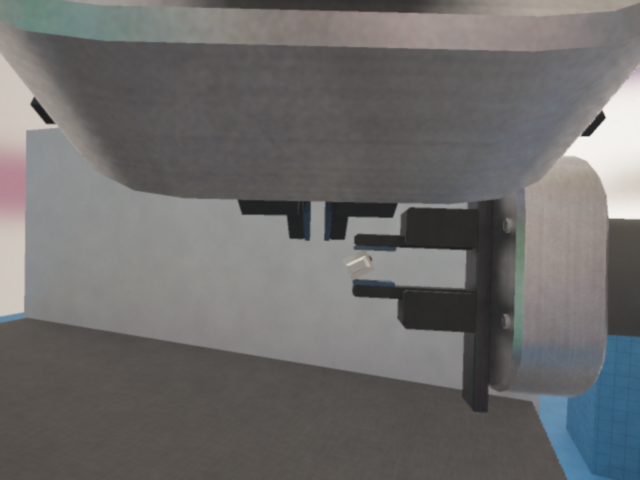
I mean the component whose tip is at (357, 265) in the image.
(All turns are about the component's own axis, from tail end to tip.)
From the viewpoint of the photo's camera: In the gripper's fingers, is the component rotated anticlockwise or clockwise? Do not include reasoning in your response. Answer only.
Anticlockwise
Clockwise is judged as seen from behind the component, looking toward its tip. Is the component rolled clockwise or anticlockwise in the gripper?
Clockwise
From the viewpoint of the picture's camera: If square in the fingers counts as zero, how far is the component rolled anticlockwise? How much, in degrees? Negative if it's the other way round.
28
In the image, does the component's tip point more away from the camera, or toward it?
Toward
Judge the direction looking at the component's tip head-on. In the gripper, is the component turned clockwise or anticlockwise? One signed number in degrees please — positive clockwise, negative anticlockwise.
-28
